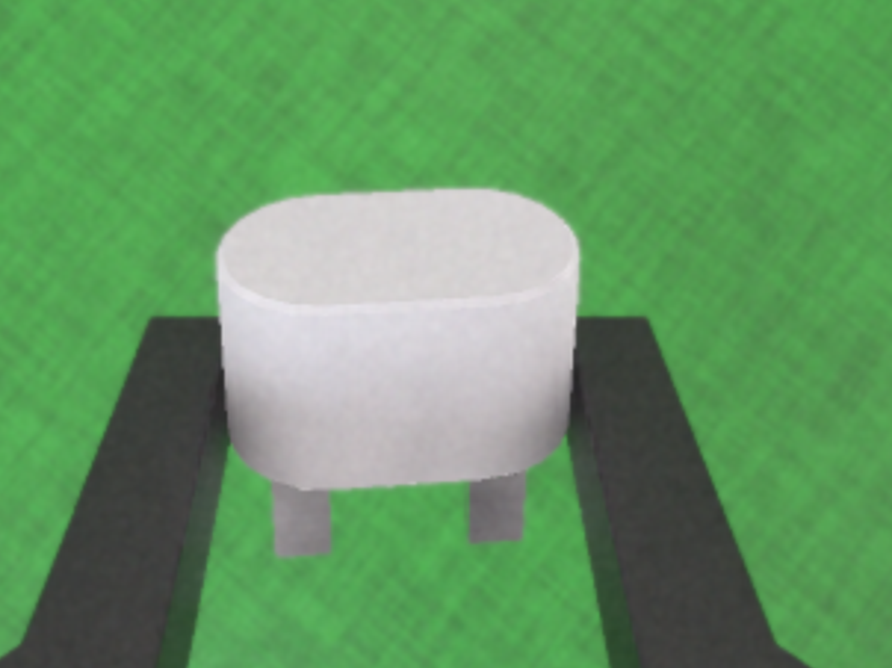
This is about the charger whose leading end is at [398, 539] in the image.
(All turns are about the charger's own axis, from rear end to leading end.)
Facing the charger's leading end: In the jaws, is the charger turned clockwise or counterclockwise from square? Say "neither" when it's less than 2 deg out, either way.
clockwise
